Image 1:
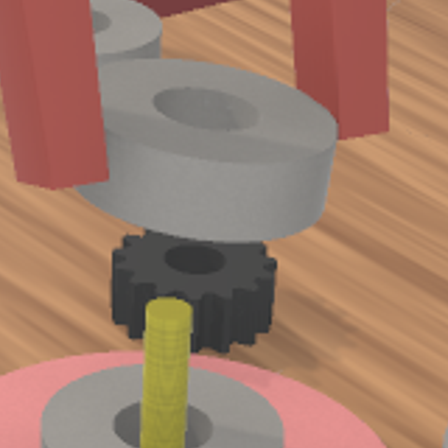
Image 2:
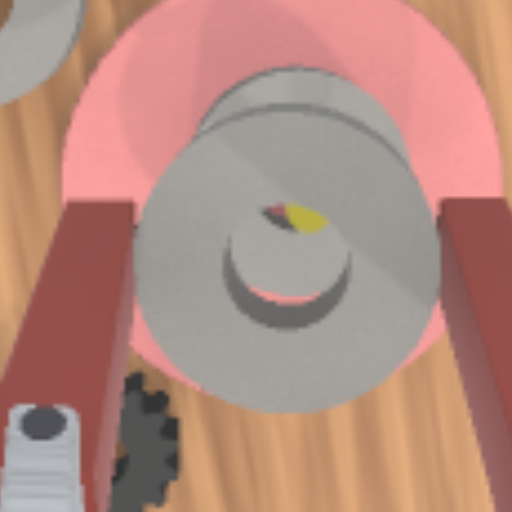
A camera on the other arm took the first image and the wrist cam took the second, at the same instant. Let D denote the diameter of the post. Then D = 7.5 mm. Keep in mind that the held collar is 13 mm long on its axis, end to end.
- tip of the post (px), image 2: [309, 209]
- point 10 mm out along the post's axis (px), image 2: [315, 222]
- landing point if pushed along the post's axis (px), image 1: [189, 299]
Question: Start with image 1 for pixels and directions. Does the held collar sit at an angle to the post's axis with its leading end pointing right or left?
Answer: left
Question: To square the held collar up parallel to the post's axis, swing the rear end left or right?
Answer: left
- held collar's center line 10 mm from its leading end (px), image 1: [204, 126]
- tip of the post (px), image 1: [169, 309]
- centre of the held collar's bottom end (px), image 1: [196, 185]
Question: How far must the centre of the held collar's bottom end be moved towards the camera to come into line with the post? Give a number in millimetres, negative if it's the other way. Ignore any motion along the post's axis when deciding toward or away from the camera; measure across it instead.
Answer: +3.6
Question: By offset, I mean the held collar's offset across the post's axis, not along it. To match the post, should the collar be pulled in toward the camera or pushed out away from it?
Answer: Pulled in
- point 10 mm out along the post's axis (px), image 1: [171, 253]
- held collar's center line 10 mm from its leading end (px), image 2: [287, 262]
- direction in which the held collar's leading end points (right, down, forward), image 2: [0.08, -0.08, 0.99]
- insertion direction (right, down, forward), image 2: [-0.02, -0.08, 1.00]
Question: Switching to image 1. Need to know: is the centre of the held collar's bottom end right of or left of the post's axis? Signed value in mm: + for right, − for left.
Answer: +3.2
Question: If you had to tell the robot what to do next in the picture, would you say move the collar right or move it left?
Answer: I'd say move it left.
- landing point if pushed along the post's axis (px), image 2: [281, 218]
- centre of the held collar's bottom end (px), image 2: [289, 246]
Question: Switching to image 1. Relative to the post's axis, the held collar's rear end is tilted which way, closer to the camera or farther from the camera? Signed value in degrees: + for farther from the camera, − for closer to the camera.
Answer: +3
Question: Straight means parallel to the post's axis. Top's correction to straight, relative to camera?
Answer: 3° toward the camera.
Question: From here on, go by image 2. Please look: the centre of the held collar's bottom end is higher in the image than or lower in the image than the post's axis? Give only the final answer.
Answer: lower
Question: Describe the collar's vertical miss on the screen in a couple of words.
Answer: Too far down
